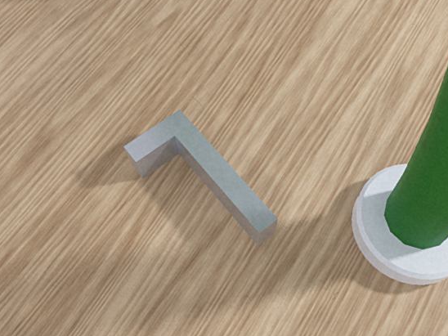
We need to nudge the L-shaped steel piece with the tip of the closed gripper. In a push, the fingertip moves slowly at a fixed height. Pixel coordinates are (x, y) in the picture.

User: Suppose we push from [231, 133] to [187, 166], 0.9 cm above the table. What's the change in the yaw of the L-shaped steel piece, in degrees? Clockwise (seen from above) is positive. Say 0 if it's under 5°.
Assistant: -27
